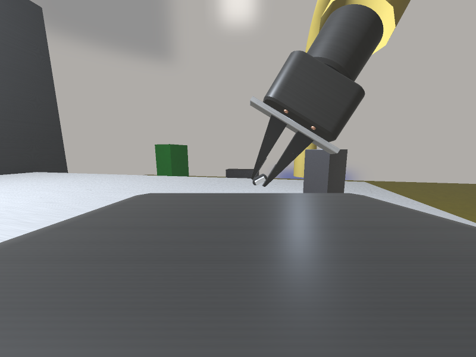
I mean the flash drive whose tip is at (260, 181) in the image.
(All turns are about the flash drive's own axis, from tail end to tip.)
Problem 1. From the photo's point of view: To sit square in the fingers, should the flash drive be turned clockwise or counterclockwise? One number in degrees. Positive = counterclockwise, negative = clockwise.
30
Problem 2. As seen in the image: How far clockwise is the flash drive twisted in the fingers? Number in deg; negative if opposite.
30
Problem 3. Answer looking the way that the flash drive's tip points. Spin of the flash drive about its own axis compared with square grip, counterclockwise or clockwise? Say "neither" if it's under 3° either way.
Counterclockwise
